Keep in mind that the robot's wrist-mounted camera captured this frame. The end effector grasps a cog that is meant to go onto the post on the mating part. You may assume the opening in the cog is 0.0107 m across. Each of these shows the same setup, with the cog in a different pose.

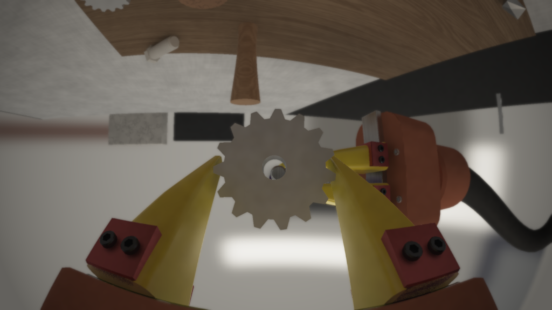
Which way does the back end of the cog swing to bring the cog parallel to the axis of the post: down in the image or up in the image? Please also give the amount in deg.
0°

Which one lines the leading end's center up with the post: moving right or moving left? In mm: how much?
1.8 mm right

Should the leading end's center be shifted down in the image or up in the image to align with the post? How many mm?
0.1 mm down
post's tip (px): [278, 173]
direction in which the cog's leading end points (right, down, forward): [0.01, 0.19, 0.98]

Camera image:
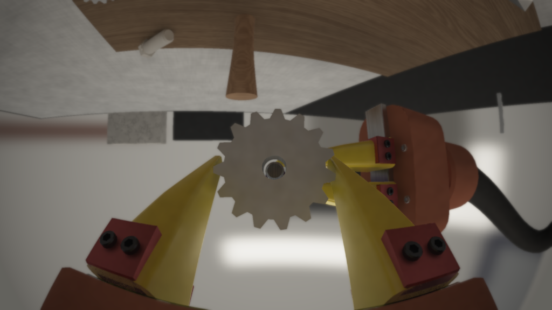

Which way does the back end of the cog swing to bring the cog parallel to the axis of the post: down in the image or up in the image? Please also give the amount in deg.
0°

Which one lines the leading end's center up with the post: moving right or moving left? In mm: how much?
0.0 mm

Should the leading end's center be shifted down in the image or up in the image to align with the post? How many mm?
0.1 mm down
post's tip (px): [274, 170]
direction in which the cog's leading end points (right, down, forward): [0.01, 0.19, 0.98]

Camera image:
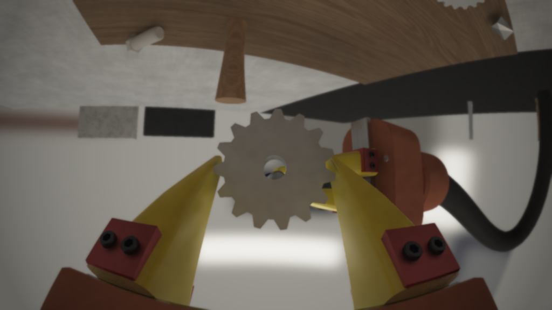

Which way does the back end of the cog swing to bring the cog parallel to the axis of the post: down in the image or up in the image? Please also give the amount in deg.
0°

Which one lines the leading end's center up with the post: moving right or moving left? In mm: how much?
3.3 mm right

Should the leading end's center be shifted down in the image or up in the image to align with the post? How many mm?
3.4 mm down
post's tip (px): [278, 178]
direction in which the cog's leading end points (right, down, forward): [0.01, 0.19, 0.98]

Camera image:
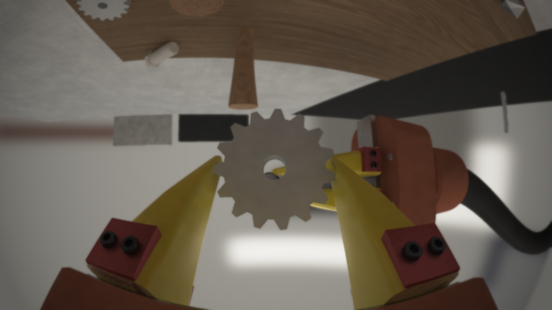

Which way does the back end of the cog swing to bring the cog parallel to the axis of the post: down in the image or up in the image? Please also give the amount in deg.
0°

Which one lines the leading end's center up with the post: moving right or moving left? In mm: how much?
4.1 mm left

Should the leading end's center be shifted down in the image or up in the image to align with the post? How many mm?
3.4 mm down
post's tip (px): [268, 179]
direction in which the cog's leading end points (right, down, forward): [0.01, 0.19, 0.98]

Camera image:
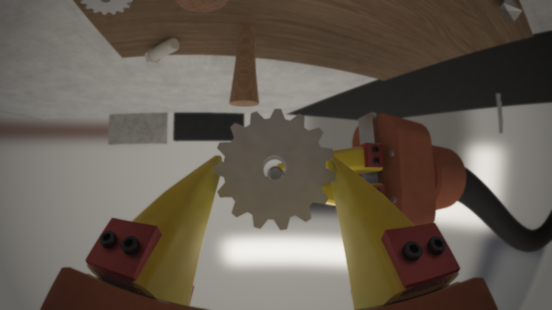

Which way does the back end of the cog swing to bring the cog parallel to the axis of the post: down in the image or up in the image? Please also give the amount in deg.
0°

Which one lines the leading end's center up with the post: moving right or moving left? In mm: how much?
0.0 mm

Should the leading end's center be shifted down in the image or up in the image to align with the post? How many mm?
0.0 mm
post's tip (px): [275, 174]
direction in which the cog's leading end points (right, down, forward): [0.01, 0.19, 0.98]

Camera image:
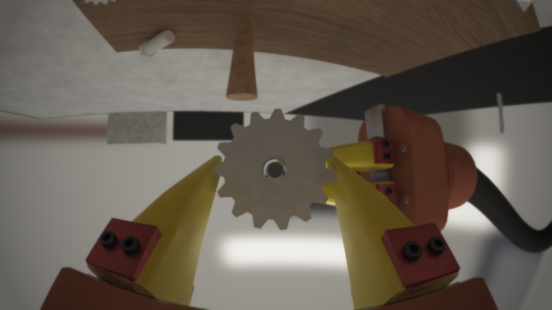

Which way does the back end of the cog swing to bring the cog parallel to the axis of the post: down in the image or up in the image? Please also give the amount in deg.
0°

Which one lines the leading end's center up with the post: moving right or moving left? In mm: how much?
0.0 mm

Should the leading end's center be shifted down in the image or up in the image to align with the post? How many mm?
0.0 mm
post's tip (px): [274, 170]
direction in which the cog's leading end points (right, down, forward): [0.01, 0.19, 0.98]

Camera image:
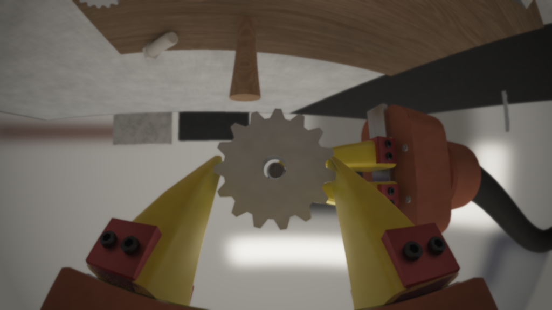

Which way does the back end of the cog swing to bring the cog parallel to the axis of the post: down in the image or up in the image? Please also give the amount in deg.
1° down

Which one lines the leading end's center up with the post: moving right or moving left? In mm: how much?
0.4 mm right

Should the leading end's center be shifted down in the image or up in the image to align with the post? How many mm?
0.1 mm down
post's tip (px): [275, 171]
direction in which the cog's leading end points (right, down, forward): [0.02, 0.20, 0.98]

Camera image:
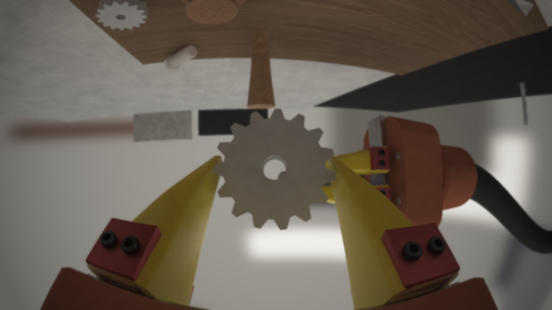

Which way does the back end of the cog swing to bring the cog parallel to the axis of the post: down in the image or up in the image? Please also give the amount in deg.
2° down

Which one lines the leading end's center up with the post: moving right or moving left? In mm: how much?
1.6 mm right

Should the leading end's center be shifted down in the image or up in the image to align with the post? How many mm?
2.6 mm down
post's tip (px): [284, 178]
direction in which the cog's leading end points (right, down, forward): [0.01, 0.19, 0.98]
